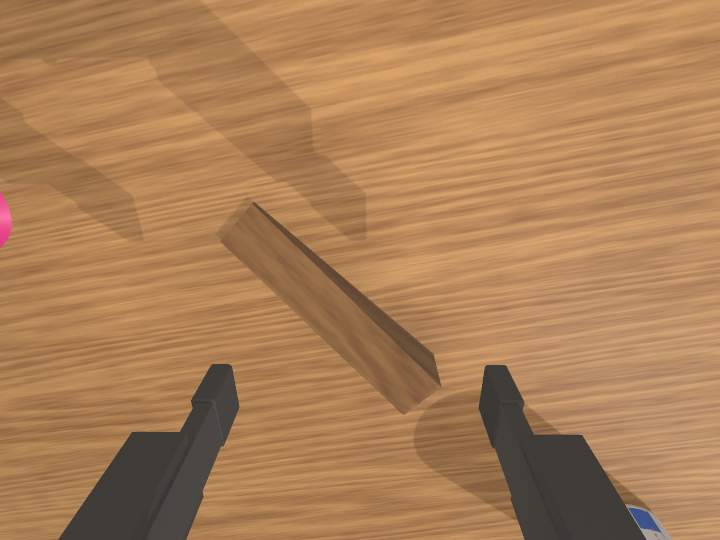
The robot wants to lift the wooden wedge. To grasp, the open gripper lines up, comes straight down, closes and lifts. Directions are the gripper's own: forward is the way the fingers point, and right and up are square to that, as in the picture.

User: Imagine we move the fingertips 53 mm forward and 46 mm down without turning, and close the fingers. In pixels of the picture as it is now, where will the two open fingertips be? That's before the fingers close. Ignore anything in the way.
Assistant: (277, 385) and (445, 385)

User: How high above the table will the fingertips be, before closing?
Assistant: 4 mm

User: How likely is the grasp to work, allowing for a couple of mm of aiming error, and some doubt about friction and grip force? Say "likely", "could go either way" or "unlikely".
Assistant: unlikely
